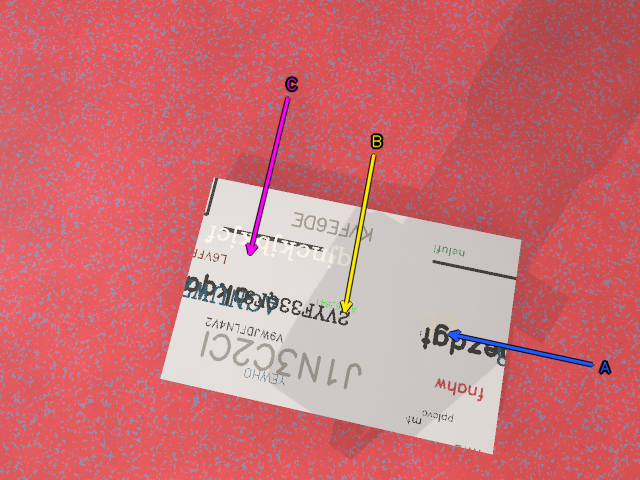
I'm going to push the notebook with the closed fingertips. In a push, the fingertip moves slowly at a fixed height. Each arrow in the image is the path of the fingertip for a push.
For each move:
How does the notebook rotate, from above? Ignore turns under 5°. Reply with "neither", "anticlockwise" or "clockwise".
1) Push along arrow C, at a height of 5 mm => anticlockwise
